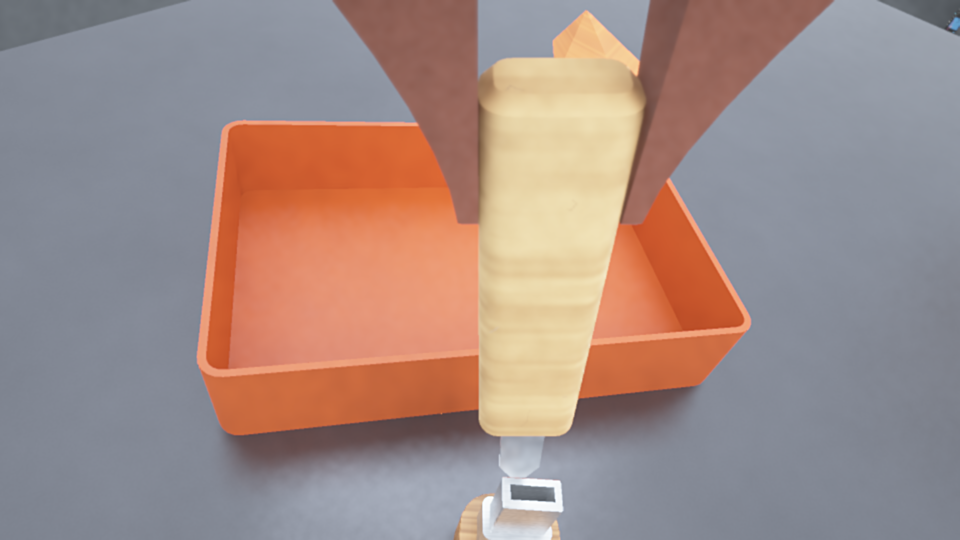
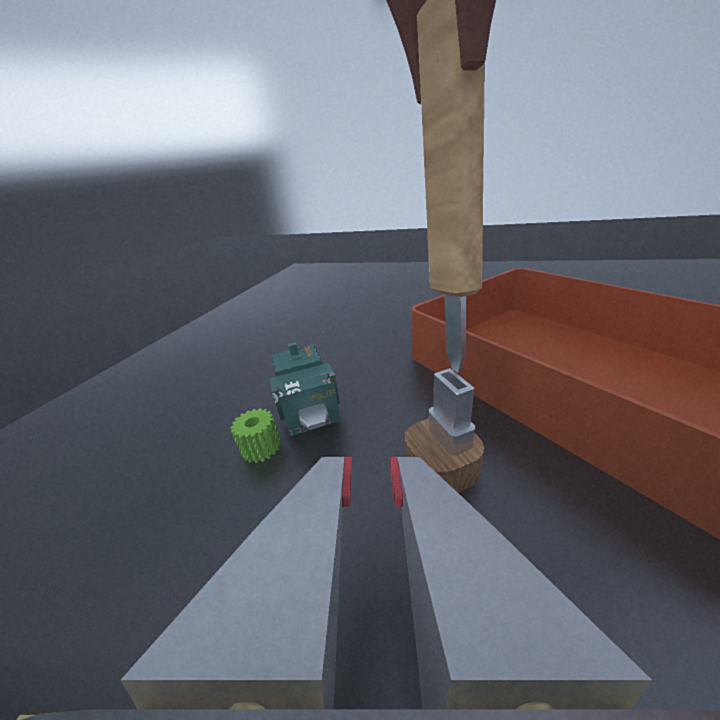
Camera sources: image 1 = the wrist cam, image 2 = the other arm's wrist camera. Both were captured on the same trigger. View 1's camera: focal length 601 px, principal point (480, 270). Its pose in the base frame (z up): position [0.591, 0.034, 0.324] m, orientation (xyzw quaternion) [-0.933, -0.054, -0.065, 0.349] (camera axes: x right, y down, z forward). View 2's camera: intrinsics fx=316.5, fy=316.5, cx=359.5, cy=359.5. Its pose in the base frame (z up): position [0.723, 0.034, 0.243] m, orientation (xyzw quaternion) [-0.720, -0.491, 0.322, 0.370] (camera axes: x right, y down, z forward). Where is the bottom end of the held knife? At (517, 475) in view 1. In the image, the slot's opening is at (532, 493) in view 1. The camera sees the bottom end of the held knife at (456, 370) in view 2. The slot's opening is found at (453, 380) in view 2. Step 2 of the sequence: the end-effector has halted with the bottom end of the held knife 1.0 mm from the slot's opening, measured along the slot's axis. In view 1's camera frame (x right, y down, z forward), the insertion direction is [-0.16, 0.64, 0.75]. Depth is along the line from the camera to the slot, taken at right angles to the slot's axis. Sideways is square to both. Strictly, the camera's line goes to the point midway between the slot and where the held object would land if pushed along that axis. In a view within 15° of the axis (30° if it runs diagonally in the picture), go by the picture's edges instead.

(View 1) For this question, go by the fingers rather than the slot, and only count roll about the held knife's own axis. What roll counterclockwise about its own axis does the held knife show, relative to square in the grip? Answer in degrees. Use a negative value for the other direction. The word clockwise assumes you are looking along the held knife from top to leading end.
0

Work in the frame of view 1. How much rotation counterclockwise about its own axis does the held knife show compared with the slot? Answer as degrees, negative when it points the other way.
0

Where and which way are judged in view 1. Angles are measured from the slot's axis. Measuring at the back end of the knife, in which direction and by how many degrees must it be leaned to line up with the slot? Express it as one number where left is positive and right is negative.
-9°

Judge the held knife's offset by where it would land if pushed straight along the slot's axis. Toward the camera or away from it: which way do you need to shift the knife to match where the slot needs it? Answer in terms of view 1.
Toward

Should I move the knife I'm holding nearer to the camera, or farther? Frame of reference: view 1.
I should move it nearer.
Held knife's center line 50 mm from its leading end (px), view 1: (528, 378)
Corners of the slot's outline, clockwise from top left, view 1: (509, 483), (554, 486), (556, 502), (510, 500)
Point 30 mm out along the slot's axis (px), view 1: (561, 447)
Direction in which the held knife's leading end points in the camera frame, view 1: [0.00, 0.67, 0.74]
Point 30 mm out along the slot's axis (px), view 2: (457, 314)
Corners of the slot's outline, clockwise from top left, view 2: (440, 374), (449, 371), (467, 386), (458, 389)
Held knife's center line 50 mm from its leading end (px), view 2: (453, 250)
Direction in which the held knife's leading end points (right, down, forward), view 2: [0.13, 0.92, 0.37]
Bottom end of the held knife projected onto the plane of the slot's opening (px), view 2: (456, 372)
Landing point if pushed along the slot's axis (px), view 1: (517, 476)

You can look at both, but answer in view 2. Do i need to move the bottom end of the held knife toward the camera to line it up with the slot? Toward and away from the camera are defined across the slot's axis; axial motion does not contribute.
Yes
